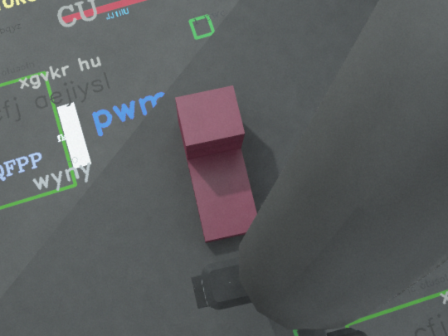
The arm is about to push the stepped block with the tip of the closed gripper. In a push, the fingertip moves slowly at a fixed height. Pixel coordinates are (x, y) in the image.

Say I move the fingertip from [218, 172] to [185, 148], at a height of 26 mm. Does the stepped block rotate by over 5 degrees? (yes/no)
yes
